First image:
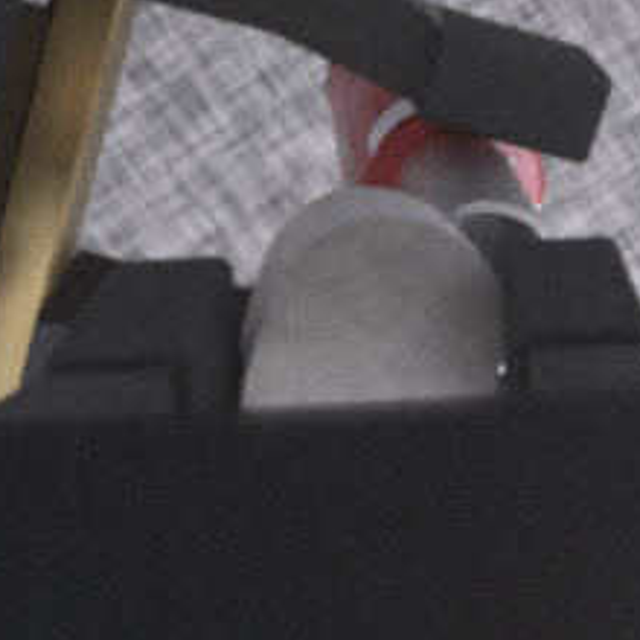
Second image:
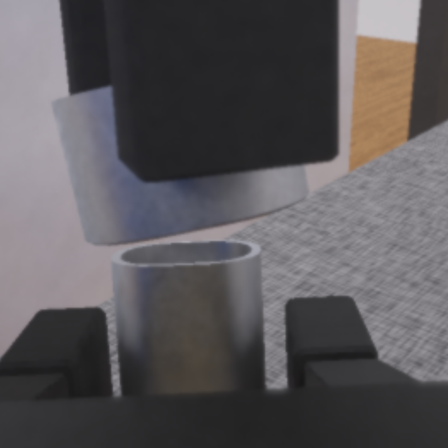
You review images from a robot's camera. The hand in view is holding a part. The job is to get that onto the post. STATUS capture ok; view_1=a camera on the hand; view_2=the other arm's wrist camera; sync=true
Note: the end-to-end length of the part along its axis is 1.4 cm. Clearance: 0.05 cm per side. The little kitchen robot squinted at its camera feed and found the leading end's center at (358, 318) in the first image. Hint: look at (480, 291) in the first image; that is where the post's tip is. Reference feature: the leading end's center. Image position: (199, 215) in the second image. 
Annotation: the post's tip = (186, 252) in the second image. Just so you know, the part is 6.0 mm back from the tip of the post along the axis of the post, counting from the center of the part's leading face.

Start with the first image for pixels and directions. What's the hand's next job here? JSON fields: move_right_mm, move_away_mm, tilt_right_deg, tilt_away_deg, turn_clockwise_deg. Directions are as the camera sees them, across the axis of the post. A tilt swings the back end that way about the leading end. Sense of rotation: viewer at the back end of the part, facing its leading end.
{"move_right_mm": 10.7, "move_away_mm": 3.4, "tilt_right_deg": -5, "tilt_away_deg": 8, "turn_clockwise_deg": -2}
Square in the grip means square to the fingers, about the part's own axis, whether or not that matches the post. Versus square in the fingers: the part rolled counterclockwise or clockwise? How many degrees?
Clockwise, 20.1°
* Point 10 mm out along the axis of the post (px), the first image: (498, 340)
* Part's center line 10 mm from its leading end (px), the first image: (372, 353)
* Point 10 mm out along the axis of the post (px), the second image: (181, 165)
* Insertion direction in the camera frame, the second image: [0.04, 0.99, 0.16]
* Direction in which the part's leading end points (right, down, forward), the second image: [0.20, 0.97, 0.16]
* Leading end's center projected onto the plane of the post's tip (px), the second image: (202, 274)
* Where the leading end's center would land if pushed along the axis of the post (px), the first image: (354, 289)
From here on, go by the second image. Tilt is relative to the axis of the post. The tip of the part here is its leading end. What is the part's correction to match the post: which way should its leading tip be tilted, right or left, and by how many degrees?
Left, 9.3 degrees
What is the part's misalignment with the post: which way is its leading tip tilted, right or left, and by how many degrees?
Right, 9.3 degrees
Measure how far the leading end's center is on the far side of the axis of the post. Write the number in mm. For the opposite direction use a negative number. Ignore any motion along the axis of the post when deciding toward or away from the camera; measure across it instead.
-11.1
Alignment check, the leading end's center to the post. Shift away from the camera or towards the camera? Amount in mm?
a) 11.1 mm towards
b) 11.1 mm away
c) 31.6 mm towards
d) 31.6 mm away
b
